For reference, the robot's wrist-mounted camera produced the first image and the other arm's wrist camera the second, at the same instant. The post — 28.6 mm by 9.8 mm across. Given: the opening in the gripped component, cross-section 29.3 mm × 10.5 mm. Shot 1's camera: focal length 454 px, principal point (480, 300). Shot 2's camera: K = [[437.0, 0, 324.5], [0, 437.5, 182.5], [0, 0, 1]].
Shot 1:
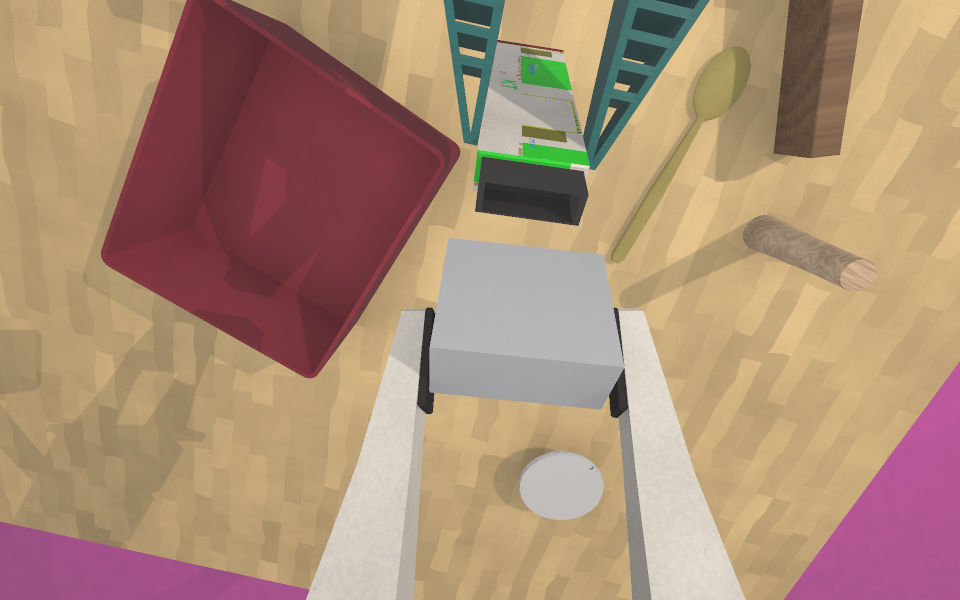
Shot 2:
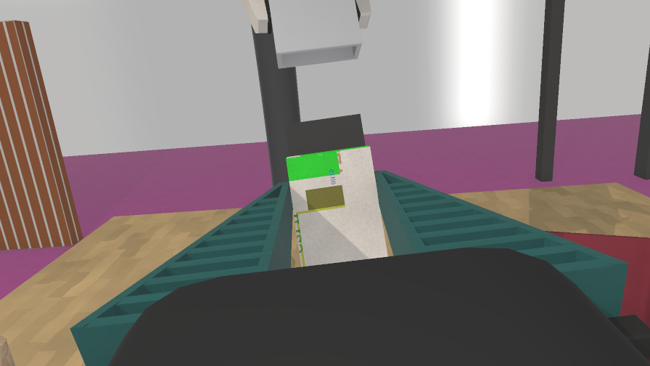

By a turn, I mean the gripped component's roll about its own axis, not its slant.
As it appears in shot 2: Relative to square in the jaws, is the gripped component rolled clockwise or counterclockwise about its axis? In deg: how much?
counterclockwise, 9 degrees

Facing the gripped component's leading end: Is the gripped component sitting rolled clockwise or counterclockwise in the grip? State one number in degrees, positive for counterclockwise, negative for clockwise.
9
